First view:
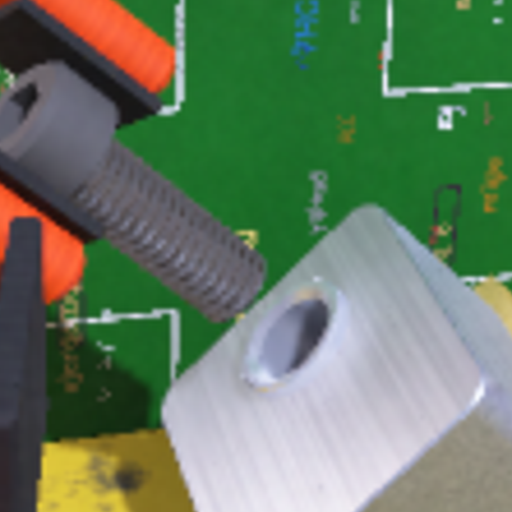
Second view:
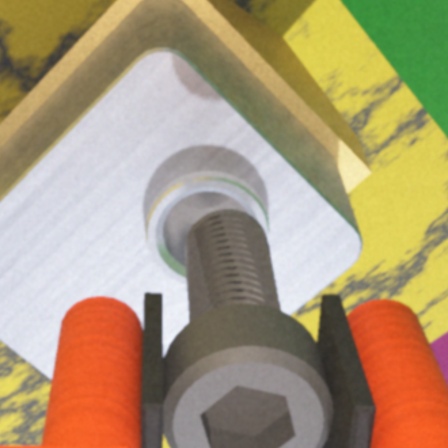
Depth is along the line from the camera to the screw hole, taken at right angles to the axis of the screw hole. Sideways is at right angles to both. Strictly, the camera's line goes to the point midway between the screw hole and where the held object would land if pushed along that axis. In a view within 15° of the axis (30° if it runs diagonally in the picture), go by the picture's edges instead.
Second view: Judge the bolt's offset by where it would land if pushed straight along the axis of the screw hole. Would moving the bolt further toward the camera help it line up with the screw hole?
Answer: No

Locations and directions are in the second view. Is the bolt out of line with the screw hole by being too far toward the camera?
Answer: Yes

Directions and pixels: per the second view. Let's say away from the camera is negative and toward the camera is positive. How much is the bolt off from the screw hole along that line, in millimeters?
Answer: +2.7 mm

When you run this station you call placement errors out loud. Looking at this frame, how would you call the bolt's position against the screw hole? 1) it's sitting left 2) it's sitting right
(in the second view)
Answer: 2

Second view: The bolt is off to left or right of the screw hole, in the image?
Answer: Right

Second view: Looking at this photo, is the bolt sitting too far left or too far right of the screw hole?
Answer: It's sitting too far right.
